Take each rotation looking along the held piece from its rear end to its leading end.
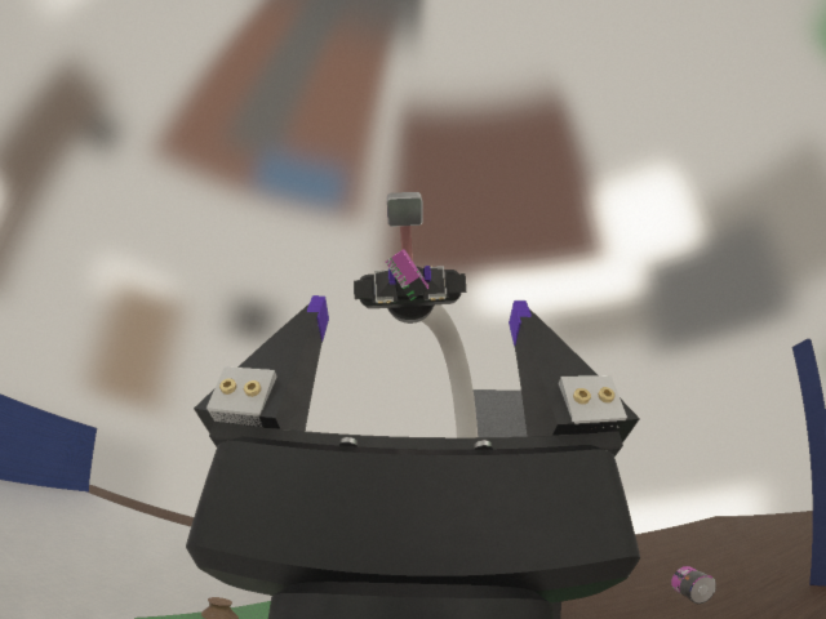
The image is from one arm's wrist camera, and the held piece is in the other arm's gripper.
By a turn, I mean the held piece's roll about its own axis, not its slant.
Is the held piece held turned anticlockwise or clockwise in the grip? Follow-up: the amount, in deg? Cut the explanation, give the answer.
clockwise, 30.4 degrees
